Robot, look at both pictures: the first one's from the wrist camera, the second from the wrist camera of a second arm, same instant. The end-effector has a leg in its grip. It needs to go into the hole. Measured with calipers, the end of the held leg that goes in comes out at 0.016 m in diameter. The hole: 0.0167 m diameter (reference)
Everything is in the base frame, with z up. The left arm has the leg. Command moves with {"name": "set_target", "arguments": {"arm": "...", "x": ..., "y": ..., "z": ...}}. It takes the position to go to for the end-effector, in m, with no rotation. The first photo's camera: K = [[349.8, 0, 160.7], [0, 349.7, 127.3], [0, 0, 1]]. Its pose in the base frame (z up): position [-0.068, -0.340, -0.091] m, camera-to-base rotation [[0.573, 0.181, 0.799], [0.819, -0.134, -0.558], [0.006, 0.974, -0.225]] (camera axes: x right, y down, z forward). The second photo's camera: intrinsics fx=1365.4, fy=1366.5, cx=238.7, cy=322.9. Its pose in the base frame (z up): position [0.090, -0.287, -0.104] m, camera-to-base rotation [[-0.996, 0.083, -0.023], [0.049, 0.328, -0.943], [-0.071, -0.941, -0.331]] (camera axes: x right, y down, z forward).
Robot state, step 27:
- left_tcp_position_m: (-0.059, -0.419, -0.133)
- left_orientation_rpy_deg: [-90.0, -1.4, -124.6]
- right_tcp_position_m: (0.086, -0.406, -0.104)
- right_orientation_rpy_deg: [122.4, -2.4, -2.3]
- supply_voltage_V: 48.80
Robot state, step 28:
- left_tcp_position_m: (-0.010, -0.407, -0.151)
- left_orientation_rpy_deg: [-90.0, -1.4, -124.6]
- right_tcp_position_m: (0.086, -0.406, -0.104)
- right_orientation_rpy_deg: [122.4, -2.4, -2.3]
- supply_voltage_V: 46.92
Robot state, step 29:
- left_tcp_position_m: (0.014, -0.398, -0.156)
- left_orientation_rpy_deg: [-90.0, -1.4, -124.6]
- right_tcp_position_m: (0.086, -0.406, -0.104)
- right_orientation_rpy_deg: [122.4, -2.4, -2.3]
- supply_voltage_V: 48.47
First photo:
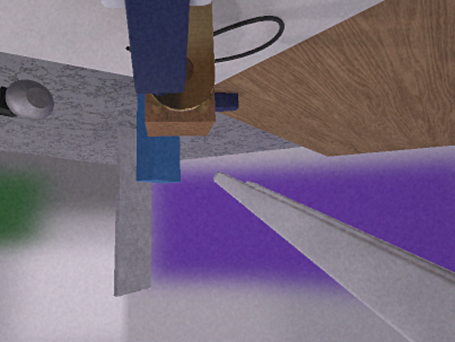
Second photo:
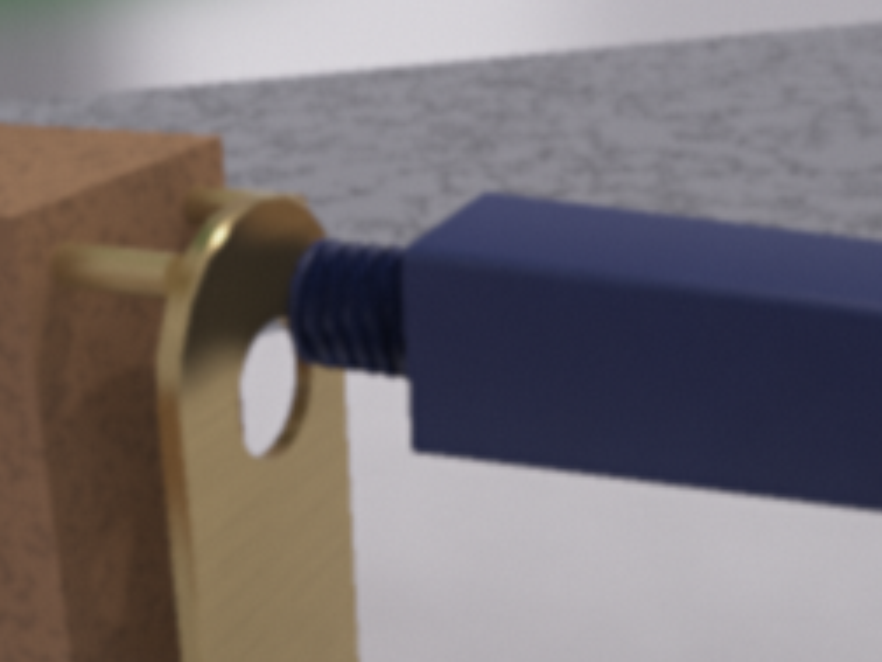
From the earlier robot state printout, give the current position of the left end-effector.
(0.014, -0.398, -0.156)
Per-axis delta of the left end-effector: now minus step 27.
(0.073, 0.021, -0.023)
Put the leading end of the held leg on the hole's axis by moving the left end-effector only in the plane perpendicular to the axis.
{"name": "set_target", "arguments": {"arm": "left", "x": 0.020, "y": -0.390, "z": -0.164}}
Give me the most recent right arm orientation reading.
[122.4, -2.4, -2.3]
